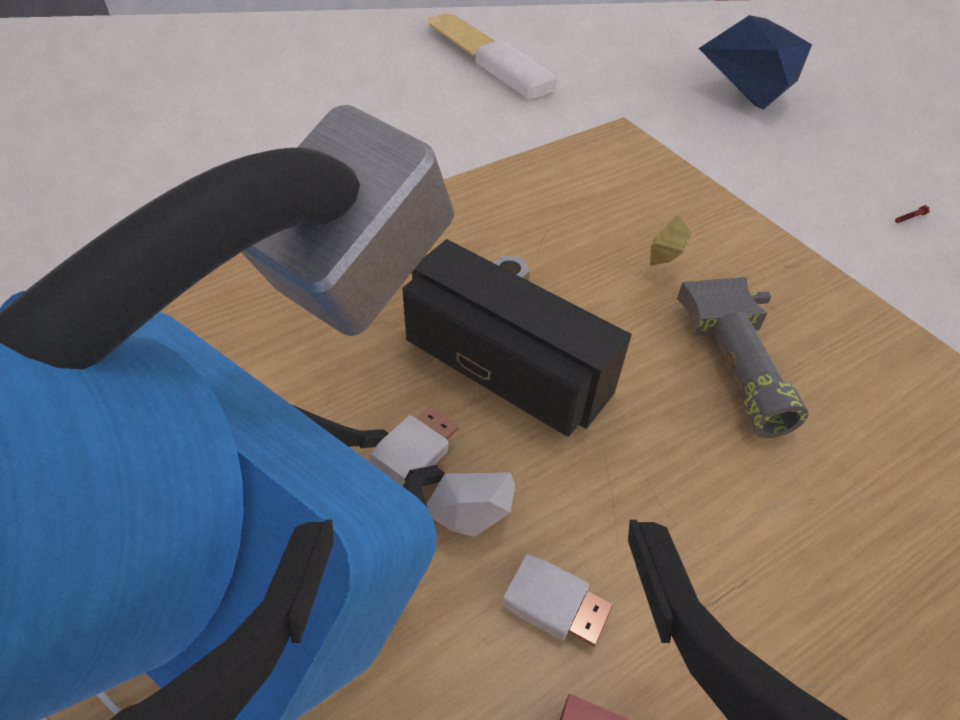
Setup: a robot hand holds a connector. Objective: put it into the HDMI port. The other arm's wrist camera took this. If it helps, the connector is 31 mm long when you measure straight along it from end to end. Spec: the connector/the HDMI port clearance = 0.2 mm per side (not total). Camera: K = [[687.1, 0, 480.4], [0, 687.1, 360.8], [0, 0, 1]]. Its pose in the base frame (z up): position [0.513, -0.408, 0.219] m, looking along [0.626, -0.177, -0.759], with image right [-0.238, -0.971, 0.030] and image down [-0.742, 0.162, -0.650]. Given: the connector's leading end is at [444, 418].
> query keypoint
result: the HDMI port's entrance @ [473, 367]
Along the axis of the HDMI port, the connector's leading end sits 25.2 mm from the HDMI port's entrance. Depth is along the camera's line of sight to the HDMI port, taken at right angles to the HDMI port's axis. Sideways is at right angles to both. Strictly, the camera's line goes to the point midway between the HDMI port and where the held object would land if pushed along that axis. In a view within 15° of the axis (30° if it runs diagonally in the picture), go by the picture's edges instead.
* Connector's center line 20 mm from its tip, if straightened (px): [409, 454]
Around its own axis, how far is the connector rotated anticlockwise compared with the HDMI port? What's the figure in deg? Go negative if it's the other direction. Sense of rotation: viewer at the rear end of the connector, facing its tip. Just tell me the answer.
-3
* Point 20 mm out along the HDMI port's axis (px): [441, 399]
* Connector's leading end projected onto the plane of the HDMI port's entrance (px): [484, 377]
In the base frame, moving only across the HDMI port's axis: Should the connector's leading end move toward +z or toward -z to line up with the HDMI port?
+z
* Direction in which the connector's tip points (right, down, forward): [0.59, -0.55, 0.59]
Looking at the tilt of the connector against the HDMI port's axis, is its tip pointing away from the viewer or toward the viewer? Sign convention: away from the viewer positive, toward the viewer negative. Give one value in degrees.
+4
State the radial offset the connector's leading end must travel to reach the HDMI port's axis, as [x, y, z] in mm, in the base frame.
[4.2, 3.5, 1.9]
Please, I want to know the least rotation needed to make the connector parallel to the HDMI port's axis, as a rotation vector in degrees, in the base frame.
[-3, -3, 0]
